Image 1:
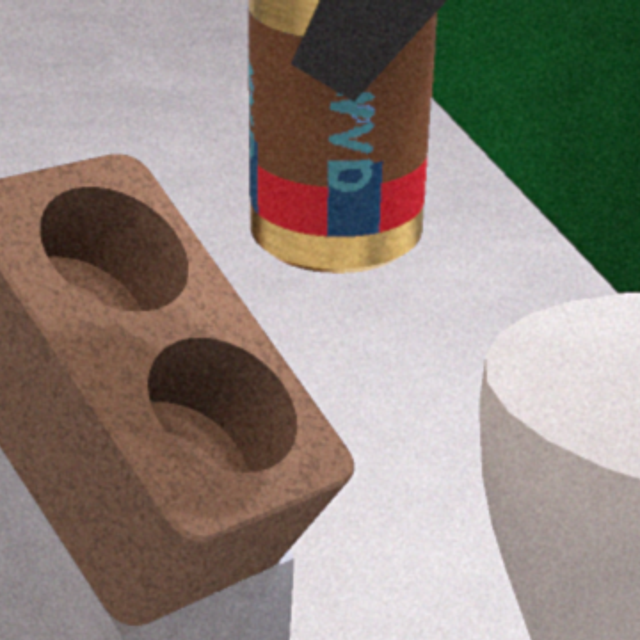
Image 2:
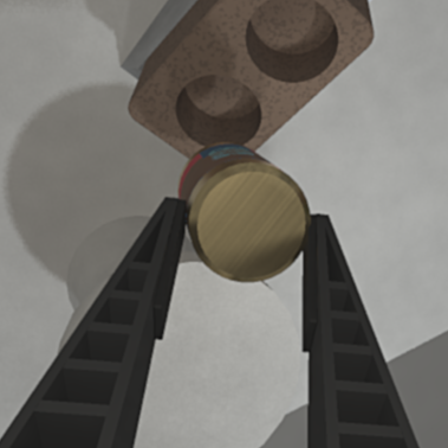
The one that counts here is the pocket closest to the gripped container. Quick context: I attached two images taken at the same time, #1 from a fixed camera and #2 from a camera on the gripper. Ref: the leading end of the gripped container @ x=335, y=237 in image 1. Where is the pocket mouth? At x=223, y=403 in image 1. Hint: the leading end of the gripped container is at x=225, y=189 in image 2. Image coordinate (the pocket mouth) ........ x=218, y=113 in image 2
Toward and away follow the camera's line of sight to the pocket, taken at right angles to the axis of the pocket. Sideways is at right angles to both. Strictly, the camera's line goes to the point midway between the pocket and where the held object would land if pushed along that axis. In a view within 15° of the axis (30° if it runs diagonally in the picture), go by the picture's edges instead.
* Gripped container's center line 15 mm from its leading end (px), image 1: x=337, y=162
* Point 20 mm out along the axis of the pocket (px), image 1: x=265, y=345
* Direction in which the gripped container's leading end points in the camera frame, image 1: [0.01, 0.79, 0.61]
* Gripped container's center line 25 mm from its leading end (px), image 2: x=236, y=203
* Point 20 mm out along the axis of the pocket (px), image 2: x=213, y=142
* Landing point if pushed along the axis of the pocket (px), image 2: x=236, y=116
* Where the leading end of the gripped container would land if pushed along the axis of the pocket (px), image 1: x=233, y=381

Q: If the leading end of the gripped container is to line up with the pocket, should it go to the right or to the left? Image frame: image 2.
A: Left

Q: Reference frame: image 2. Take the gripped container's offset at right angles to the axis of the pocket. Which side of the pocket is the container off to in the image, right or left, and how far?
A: Right, 7.0 mm

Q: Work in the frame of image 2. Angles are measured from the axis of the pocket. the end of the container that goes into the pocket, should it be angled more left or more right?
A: right

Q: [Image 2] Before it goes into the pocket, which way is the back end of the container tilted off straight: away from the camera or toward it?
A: The back end is tilted 30° toward the camera.

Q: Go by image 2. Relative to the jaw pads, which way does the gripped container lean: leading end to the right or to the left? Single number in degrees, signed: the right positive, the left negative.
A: -10
